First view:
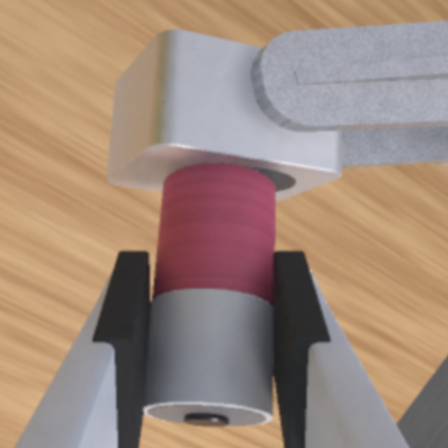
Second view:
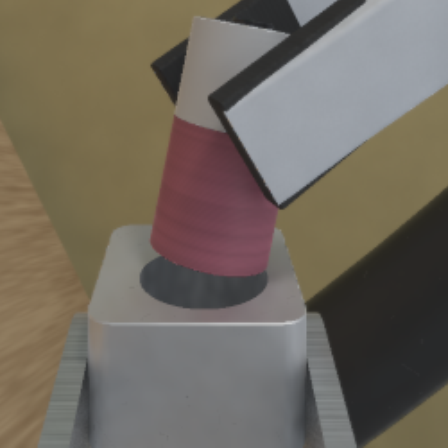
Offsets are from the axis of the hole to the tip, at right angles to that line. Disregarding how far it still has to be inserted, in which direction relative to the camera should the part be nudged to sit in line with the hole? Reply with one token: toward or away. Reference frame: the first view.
away
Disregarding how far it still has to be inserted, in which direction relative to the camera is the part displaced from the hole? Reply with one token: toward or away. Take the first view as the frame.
toward
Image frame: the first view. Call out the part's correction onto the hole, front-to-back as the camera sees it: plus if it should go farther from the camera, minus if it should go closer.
+3.1 mm
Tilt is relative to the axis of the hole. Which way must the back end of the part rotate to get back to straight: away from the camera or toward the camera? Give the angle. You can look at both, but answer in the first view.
Away from the camera, 12°
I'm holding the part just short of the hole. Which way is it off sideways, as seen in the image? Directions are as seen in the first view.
Left.
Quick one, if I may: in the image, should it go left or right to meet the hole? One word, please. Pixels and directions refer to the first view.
right
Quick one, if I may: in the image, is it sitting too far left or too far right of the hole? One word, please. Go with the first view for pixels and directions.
left
